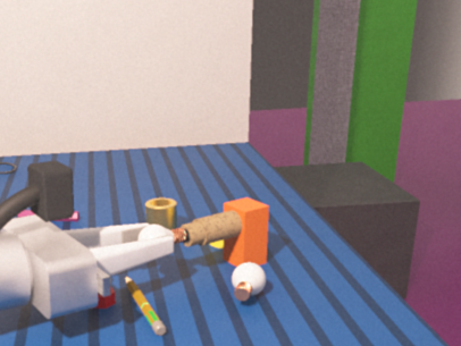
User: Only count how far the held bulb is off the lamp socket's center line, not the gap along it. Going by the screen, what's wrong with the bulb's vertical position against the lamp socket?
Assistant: It's high
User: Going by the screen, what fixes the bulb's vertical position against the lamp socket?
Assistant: Bring it lower
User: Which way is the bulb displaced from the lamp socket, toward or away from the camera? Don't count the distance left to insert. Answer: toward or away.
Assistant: away
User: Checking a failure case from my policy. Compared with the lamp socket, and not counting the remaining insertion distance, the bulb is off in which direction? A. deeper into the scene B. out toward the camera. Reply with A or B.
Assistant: A
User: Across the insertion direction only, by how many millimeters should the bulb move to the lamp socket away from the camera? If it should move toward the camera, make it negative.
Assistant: -3.7 mm
